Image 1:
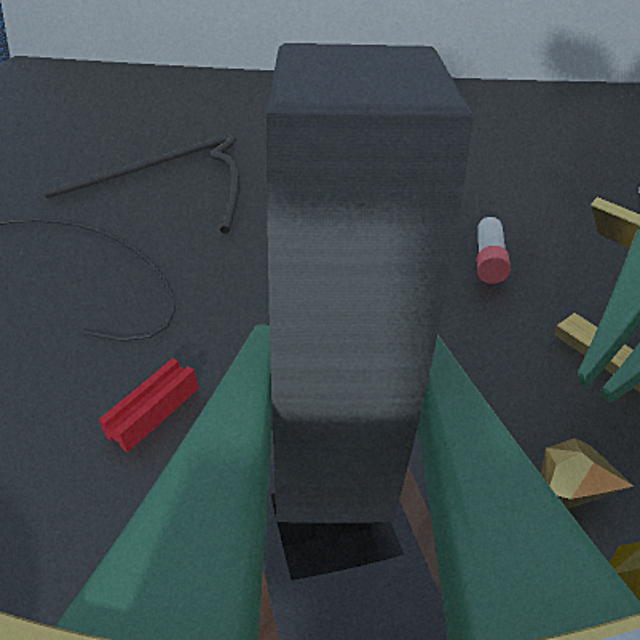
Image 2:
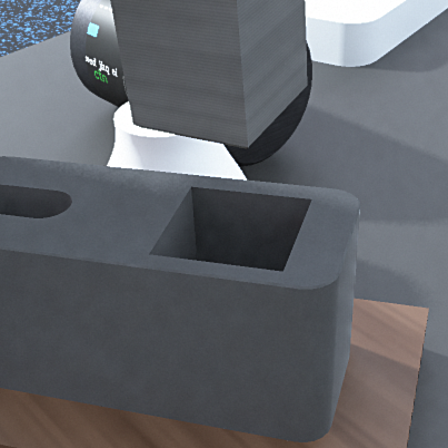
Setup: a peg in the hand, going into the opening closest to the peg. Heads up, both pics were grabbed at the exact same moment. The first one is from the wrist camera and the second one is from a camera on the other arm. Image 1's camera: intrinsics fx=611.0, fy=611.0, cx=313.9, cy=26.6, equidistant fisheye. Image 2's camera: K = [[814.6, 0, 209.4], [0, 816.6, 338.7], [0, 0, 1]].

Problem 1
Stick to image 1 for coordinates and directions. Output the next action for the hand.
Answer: Swing the peg's top 4° to the left, pivoting on its leading end. Roll it 13° anticlockwise, as seen from its top. Shift the peg 1 mm away from the viewer. Then guide it straight in.
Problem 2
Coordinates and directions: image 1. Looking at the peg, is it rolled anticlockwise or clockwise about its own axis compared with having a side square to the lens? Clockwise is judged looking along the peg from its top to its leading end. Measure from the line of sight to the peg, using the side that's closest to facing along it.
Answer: Anticlockwise
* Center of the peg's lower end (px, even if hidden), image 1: (334, 480)
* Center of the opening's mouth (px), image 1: (334, 525)
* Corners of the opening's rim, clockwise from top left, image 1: (270, 493), (372, 472), (404, 554), (291, 580)
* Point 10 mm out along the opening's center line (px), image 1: (333, 510)
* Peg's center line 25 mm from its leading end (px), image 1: (339, 427)
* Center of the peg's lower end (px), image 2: (221, 109)
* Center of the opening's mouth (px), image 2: (233, 225)
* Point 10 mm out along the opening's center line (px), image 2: (232, 189)
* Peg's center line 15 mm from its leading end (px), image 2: (215, 43)
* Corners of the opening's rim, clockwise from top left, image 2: (191, 186), (312, 199), (283, 271), (148, 254)
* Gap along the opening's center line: 30 mm
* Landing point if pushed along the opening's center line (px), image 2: (227, 225)
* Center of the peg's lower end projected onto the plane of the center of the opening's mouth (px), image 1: (336, 528)
